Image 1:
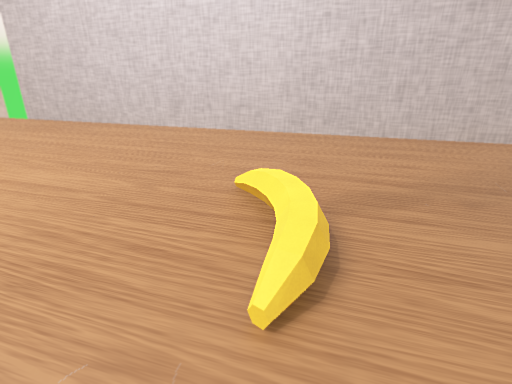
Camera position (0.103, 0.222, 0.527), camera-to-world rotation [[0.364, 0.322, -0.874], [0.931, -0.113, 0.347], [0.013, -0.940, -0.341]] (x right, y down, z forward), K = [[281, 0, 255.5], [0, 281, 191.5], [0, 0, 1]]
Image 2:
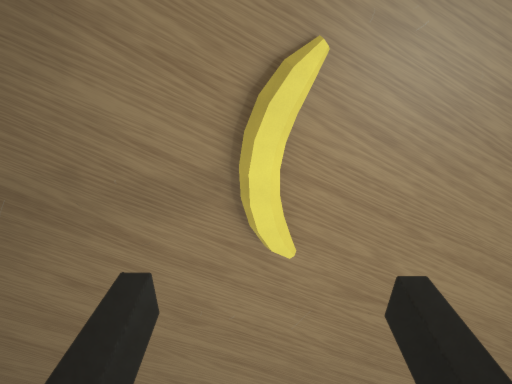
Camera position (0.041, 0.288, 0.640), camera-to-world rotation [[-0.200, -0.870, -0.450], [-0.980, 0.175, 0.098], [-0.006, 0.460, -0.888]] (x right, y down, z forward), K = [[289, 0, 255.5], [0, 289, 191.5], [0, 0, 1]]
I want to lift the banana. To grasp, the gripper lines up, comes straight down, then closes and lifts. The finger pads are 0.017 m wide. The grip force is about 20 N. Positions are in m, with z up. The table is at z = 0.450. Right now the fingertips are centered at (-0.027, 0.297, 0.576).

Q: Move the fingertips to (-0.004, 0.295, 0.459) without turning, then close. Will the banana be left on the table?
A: No

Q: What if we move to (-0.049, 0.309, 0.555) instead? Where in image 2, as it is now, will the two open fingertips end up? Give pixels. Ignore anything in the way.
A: (164, 296) and (337, 298)

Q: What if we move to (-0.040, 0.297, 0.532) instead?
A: (196, 239) and (350, 241)

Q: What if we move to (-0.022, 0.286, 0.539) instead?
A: (207, 210) and (381, 213)
